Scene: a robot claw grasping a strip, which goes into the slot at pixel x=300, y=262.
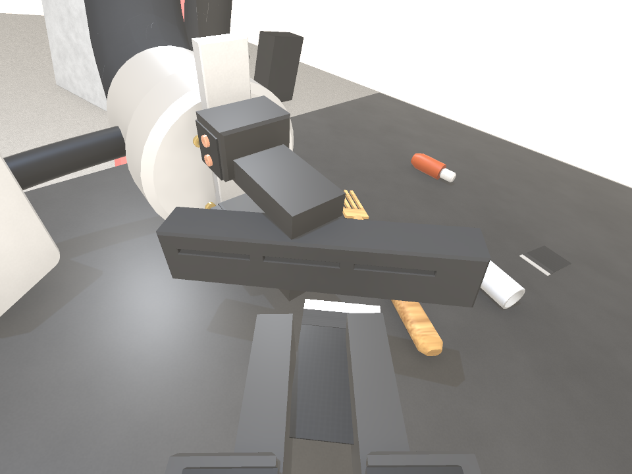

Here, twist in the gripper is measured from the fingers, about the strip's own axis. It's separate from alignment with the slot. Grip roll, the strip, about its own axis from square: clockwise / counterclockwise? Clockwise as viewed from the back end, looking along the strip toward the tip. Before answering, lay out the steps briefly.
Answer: Across its tip, its midline runs from [306, 299] to [378, 306]
Square in the fingers, that would run from [306, 301] to [379, 305]
So it's rolled about 3° clockwise
Answer: Clockwise
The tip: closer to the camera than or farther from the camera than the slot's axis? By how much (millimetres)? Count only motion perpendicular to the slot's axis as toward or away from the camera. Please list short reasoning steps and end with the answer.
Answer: Tip at [342, 303], slot at [300, 262]
Gap along the axis ≈ 7.7 mm
Pushed straight in, it lands at [344, 286]
Its miss has a component of 15.0 px farther from the camera
Scale that way ≈ 2.18 px/mm
Offset = 15.0 / 2.18 = 6.9 mm
Answer: Farther, 6.9 mm
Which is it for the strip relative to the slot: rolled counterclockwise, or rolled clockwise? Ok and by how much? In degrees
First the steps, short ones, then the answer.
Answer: Across its tip, its midline runs from [306, 299] to [378, 306]
Matched to the slot, that would run from [306, 301] to [379, 305]
So it's rolled about 3° clockwise
Answer: Clockwise, 3°
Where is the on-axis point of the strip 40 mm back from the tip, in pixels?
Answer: [337, 433]
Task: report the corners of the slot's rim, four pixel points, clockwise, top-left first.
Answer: [262, 256], [339, 263], [339, 267], [263, 261]
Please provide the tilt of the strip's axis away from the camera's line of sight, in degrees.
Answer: 48°
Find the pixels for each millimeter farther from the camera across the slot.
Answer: 2.3
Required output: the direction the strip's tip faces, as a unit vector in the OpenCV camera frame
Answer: [0.09, -0.61, 0.78]
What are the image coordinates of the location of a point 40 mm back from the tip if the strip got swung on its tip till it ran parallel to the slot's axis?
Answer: [326, 431]
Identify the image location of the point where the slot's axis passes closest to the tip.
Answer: [296, 278]
